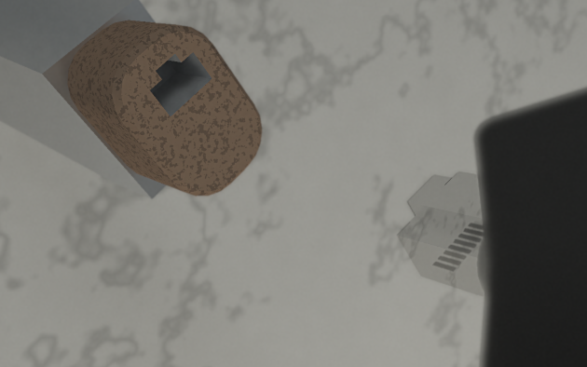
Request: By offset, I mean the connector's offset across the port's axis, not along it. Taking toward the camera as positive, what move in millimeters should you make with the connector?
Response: -8.0 mm
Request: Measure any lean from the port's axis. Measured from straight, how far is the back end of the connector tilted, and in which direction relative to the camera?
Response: 6°, toward the camera
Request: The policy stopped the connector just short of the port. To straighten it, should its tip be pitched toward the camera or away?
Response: Its tip should be pitched toward the camera.
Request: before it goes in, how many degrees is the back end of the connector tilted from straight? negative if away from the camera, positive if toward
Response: +6°
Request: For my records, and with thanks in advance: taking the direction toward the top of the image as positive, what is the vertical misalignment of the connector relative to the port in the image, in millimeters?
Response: -10.7 mm
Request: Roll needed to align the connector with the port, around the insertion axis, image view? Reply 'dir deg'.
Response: ccw 5
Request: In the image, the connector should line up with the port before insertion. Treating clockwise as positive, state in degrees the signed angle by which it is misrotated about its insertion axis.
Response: +5°
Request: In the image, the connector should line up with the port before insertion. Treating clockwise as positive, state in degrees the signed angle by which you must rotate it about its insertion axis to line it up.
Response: -5°
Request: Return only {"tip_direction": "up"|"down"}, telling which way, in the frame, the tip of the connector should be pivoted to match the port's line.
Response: {"tip_direction": "up"}
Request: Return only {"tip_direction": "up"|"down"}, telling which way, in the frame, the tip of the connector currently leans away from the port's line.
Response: {"tip_direction": "down"}
